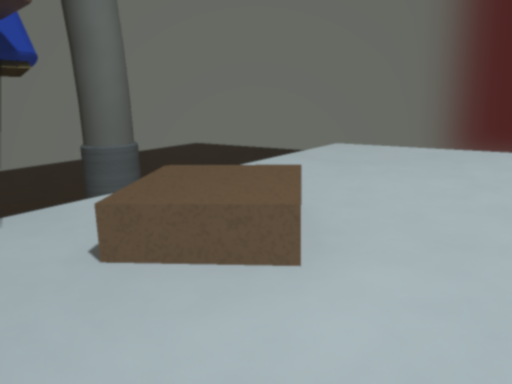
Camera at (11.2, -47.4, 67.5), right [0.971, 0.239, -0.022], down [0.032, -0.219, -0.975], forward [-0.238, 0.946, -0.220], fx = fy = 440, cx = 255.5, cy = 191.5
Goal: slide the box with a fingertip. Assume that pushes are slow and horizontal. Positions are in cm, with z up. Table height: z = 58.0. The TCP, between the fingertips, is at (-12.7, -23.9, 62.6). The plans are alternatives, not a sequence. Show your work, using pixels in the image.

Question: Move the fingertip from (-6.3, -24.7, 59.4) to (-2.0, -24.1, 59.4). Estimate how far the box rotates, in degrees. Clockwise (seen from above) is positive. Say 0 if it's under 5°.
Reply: Center of mass: (218, 204)
Path: (74, 229) to (141, 230)
Looking along the push, its line passes 4.9 cm right of the center of mass.
Pushing on the right turns it counterclockwise.
Answer: -10

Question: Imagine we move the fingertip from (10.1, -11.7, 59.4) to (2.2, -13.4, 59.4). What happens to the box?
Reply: Center of mass: (218, 204)
Path: (350, 192) to (251, 194)
Looking along the push, its line passes 4.9 cm right of the center of mass.
Pushing on the right turns it counterclockwise.
Answer: It slides, and turns counterclockwise by about 30° (seen from above).
